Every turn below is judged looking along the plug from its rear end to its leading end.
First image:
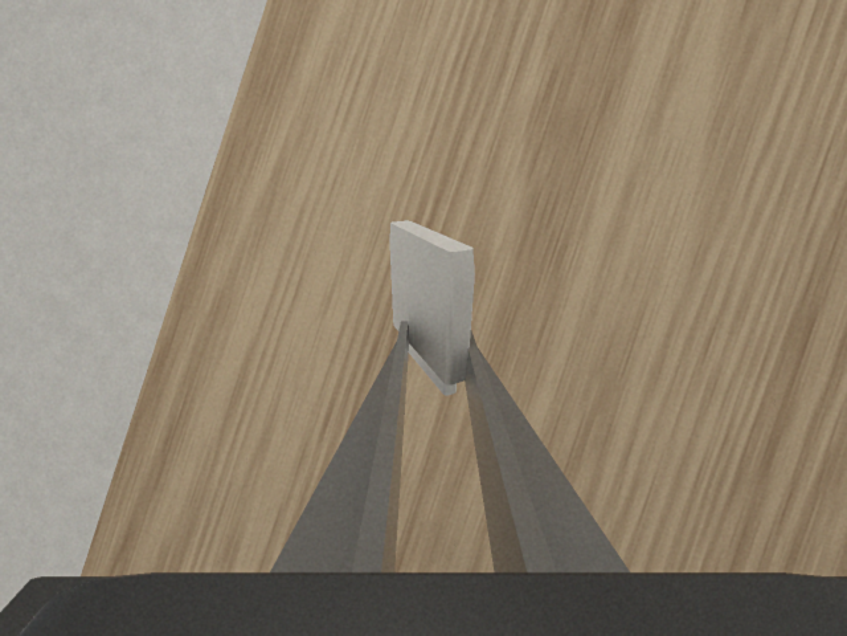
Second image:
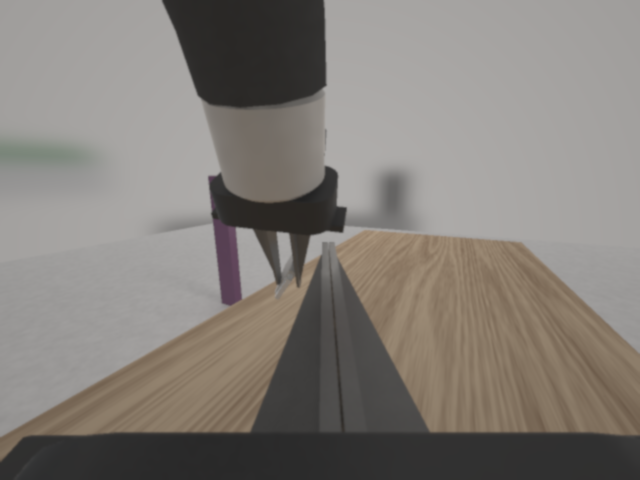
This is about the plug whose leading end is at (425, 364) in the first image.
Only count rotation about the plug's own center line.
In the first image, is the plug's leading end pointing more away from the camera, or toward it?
away
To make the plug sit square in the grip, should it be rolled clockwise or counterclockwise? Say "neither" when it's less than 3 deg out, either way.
clockwise
